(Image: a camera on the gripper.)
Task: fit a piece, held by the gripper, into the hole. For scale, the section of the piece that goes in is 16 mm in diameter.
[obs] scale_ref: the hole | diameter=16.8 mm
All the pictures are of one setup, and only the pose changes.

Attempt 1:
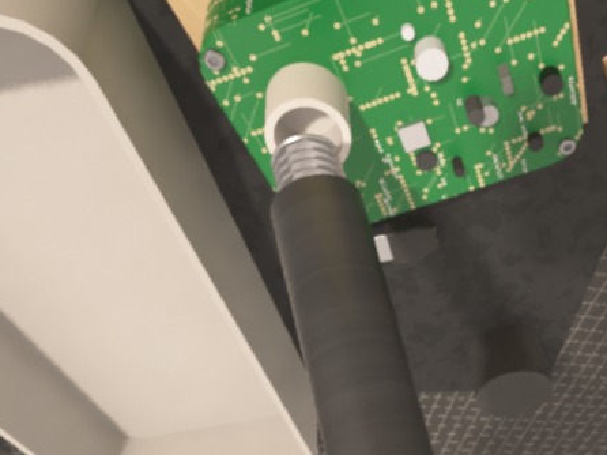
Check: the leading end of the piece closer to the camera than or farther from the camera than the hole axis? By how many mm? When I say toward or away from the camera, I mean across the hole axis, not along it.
closer, 5.3 mm

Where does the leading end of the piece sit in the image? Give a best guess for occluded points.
[305, 159]

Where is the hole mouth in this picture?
[308, 139]

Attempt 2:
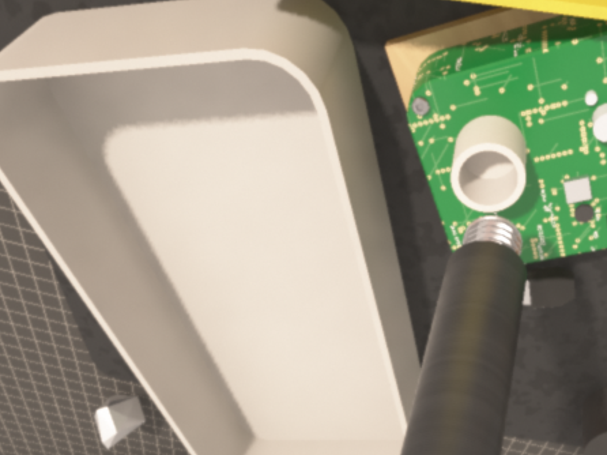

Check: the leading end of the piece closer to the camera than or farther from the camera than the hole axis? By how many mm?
farther, 4.5 mm

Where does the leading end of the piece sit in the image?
[493, 239]

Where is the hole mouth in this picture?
[488, 179]

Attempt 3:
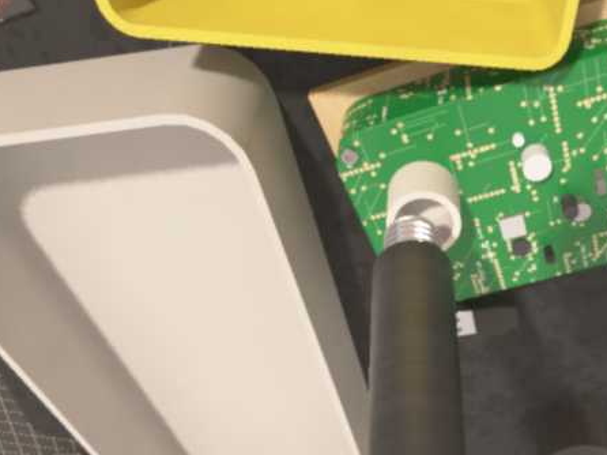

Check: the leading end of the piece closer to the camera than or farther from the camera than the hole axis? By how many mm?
closer, 3.0 mm

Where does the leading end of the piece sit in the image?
[412, 239]

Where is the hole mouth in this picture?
[423, 225]
